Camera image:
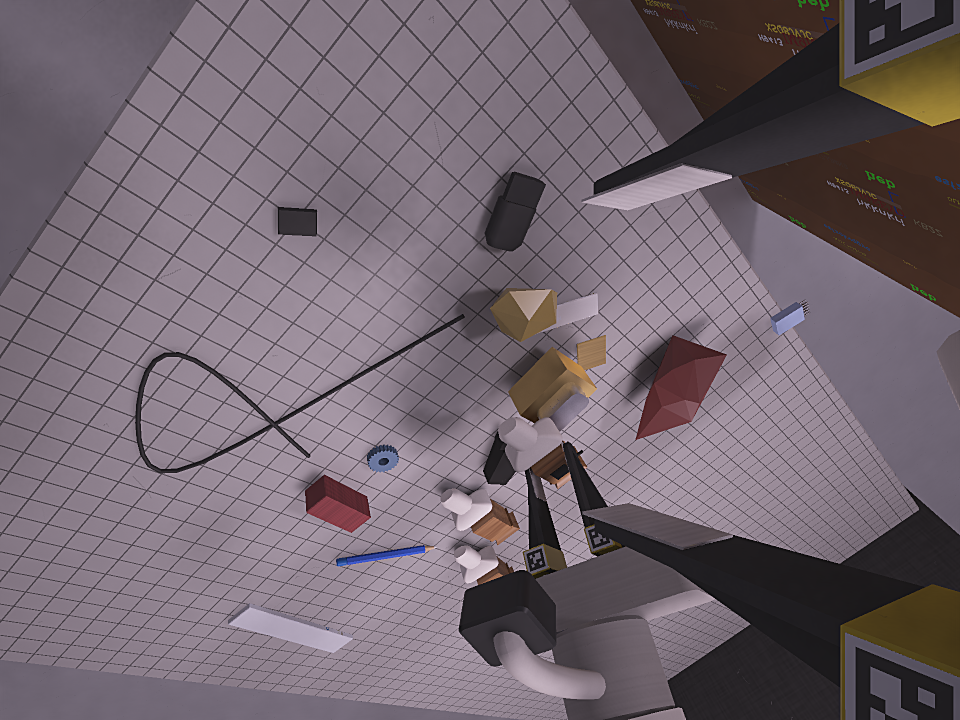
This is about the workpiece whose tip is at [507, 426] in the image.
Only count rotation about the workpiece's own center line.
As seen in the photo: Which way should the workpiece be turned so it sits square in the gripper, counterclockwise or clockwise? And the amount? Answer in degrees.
14.1° clockwise
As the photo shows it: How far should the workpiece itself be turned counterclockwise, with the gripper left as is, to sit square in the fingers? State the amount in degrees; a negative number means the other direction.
-14.1
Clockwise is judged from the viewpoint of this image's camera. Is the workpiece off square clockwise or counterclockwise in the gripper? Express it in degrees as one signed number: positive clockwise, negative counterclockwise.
-14.1
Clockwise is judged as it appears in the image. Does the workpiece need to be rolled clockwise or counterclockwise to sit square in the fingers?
clockwise
